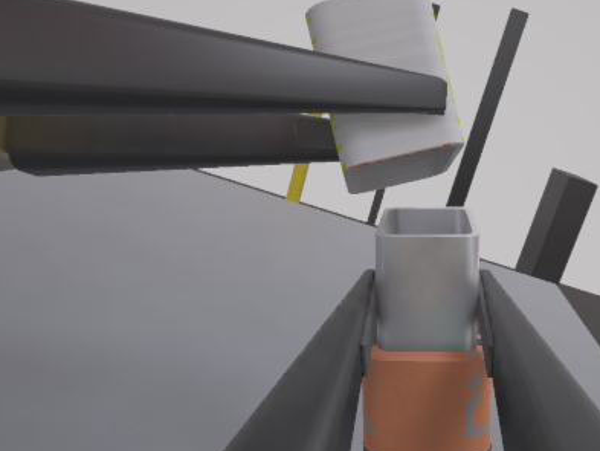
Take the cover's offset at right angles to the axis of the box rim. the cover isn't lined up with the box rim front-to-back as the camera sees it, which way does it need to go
forward, toward the camera
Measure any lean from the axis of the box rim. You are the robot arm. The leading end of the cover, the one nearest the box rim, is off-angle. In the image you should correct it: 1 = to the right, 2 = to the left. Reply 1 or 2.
2
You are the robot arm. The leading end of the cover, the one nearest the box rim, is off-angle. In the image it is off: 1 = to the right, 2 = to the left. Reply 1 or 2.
1
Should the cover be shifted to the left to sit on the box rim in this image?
No
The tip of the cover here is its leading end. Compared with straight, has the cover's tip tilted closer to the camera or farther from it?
Closer to the camera.
